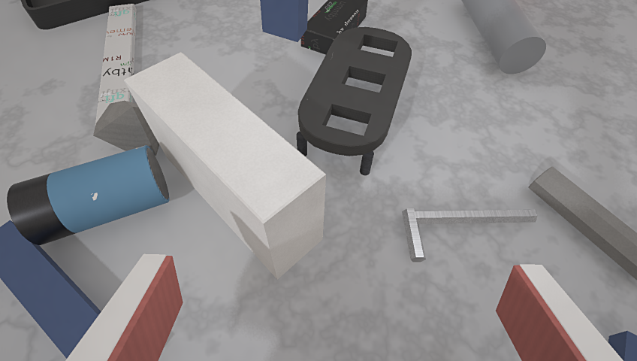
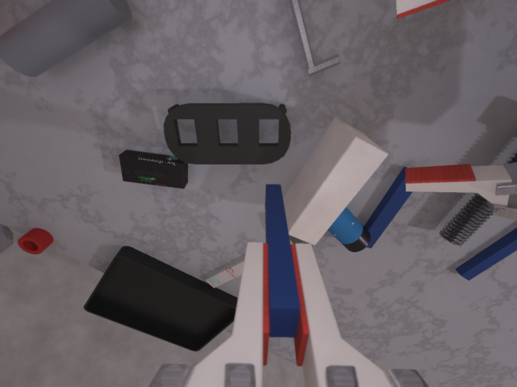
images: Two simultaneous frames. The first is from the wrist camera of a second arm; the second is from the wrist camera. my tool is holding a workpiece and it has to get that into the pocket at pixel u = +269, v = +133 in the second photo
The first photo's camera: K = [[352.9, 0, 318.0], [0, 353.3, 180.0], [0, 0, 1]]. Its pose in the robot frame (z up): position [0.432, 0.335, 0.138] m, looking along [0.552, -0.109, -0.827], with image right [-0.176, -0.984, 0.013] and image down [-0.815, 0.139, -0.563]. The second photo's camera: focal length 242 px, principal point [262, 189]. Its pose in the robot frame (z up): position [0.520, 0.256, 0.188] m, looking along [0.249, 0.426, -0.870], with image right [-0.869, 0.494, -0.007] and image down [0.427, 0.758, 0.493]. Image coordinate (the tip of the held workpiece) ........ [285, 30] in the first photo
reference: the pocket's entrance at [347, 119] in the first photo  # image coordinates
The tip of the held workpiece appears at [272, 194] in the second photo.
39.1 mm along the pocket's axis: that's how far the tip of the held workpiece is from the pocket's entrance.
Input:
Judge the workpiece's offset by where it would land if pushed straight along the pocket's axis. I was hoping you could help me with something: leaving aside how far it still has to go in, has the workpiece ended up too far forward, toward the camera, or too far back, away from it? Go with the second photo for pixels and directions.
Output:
back
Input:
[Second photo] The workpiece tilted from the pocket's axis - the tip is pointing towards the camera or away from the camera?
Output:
Away
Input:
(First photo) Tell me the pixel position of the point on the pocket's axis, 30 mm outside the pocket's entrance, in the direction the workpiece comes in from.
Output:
[353, 64]
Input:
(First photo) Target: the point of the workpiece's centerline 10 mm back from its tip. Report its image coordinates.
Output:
[284, 4]
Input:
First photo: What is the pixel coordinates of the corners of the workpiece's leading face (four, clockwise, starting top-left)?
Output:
[272, 19], [307, 29], [297, 42], [262, 32]
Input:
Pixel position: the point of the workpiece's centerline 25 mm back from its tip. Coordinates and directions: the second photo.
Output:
[274, 216]
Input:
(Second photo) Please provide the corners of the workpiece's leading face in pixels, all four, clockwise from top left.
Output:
[265, 183], [280, 184], [279, 204], [265, 204]
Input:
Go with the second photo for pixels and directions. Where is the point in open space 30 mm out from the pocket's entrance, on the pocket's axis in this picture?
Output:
[269, 147]
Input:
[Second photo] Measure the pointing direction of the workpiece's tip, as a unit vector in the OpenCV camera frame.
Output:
[0.00, -0.44, 0.90]
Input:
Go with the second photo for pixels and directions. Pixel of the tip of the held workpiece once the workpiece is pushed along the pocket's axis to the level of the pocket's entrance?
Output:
[271, 168]
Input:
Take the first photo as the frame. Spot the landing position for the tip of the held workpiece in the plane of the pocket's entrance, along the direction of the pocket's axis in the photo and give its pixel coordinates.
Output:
[290, 107]
